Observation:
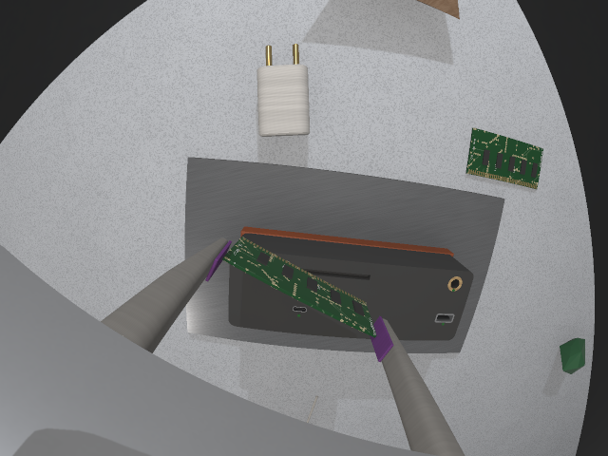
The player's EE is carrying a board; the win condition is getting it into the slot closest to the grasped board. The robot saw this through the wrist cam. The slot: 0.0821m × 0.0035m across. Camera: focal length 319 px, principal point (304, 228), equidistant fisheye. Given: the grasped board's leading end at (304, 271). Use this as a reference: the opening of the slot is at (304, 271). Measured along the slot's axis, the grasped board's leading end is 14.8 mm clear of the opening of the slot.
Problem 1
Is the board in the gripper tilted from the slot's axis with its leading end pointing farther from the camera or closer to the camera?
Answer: farther

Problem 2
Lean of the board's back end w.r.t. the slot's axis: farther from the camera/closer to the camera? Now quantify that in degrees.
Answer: 2 deg closer
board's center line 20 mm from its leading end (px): (303, 285)
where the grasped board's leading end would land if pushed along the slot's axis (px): (304, 262)
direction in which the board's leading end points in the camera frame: [0.03, -0.22, 0.98]
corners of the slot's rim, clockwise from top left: (238, 261), (370, 275), (369, 280), (237, 266)

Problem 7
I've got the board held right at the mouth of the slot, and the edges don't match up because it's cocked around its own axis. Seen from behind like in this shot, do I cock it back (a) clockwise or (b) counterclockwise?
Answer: b

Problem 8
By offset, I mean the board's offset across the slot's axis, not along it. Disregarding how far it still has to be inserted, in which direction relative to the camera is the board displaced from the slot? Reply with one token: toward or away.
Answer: toward

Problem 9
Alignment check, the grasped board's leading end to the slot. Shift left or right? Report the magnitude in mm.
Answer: 0.3 mm left
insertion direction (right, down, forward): [0.00, -0.25, 0.97]
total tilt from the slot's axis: 3 deg
